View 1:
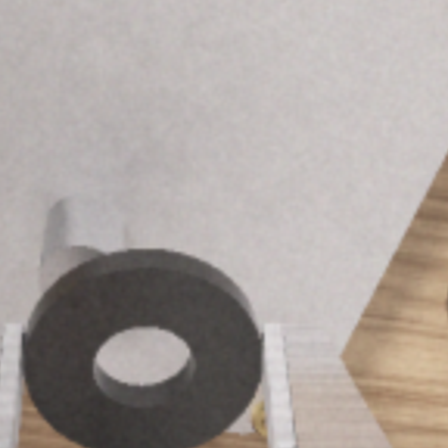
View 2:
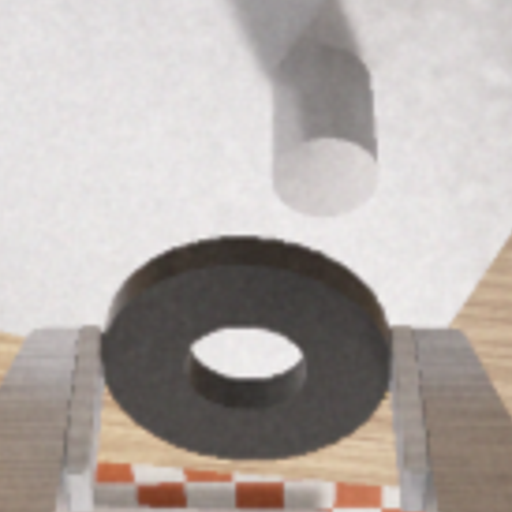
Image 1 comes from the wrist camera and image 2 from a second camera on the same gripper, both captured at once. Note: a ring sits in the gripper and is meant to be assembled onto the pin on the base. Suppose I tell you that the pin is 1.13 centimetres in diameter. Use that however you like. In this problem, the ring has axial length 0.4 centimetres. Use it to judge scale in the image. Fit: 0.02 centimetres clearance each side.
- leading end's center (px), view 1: x=142, y=346
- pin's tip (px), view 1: x=80, y=282
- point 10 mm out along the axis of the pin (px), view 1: x=77, y=324
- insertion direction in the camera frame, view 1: [0.00, -0.56, 0.83]
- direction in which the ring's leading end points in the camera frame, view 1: [-0.04, -0.59, 0.80]
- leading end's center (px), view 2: x=247, y=338
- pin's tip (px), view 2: x=325, y=179
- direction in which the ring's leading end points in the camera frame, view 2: [0.04, -0.73, 0.68]
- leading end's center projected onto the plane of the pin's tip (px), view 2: x=247, y=199
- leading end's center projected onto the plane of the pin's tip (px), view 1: x=142, y=263
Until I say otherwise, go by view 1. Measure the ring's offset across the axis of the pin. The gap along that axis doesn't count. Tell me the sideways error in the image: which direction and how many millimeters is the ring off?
Right, 8.1 mm
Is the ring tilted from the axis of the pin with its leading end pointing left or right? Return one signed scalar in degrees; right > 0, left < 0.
-3
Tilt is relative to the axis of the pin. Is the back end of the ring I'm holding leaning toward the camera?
No.
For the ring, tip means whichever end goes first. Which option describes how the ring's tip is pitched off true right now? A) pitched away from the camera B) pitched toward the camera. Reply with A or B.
B
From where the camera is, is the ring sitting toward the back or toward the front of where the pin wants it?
front
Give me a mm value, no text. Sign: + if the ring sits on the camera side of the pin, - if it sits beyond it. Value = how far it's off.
3.4
